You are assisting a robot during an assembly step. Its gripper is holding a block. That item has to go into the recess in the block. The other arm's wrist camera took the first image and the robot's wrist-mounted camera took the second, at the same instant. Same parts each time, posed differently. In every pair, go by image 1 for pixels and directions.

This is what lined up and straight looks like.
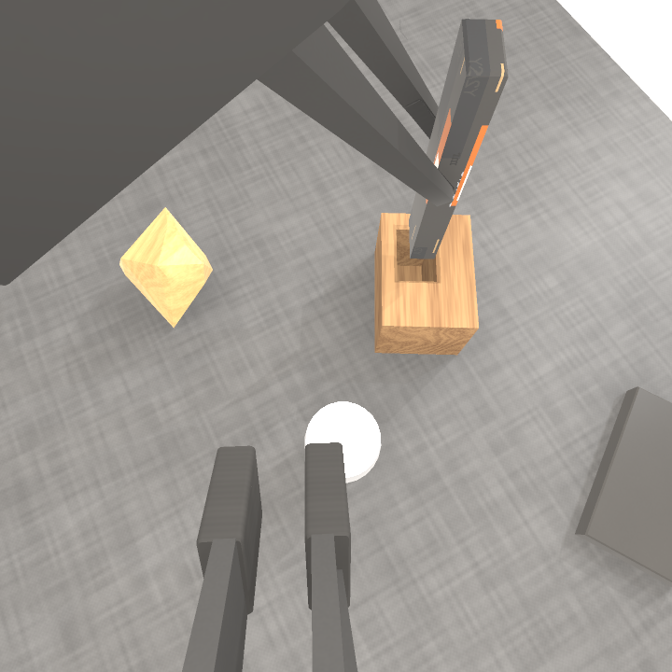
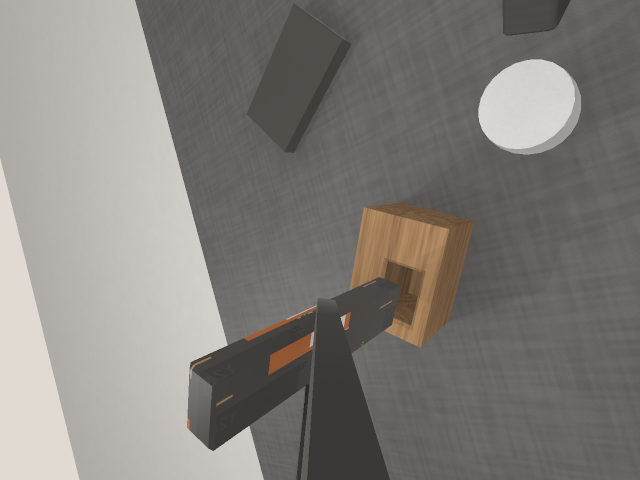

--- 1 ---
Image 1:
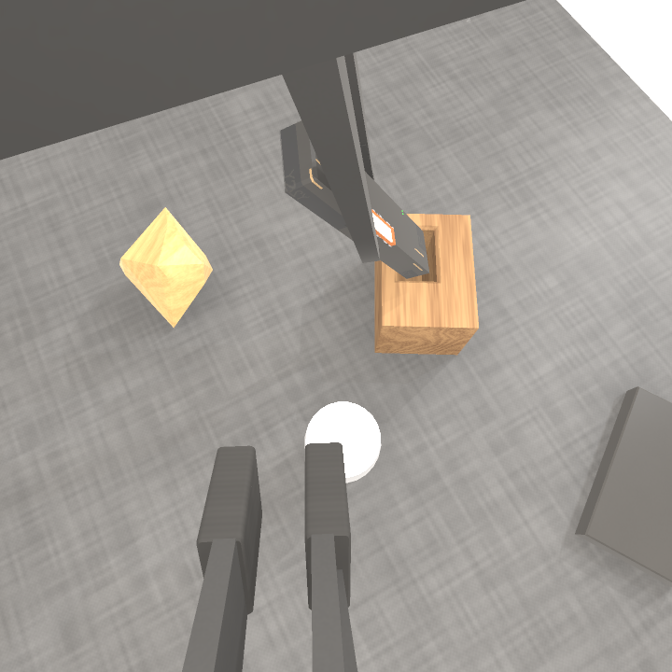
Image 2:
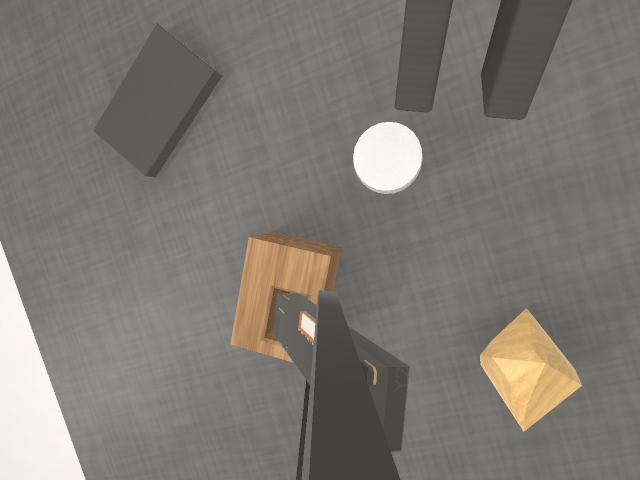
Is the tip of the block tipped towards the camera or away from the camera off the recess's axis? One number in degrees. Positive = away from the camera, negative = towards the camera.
19.0

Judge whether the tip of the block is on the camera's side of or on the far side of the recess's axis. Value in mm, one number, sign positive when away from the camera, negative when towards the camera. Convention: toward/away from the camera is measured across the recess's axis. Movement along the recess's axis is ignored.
-5.9
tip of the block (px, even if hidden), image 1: (415, 255)
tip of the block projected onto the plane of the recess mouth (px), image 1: (412, 265)
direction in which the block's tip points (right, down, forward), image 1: [0.47, 0.15, 0.87]
